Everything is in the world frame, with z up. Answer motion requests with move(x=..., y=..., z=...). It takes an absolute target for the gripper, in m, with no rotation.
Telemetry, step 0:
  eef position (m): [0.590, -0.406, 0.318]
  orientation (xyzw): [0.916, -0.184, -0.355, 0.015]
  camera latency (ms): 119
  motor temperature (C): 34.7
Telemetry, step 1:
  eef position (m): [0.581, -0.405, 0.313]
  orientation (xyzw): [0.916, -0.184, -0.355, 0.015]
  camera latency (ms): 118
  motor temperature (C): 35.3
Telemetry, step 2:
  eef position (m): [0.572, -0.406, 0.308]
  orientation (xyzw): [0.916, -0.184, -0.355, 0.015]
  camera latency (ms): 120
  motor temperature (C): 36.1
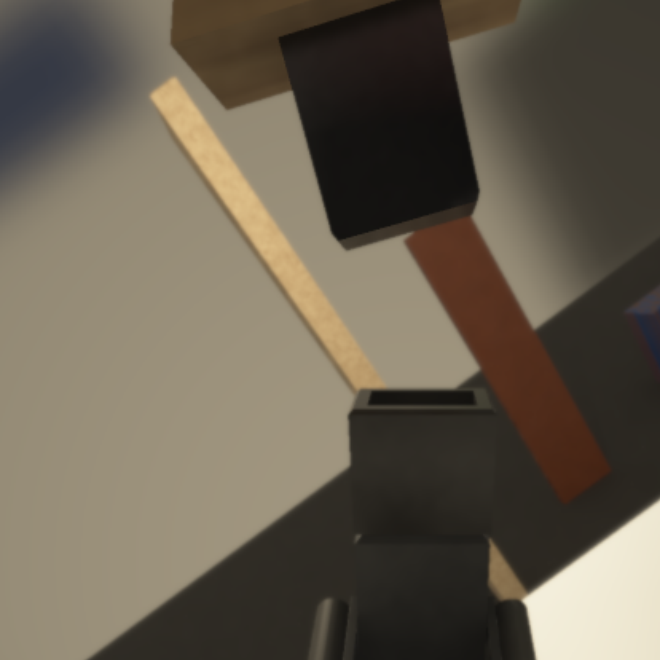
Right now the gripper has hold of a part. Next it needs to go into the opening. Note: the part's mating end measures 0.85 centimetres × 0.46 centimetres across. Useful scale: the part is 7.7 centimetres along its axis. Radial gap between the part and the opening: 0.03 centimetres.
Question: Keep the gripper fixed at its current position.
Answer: move(x=0.572, y=-0.406, z=0.308)
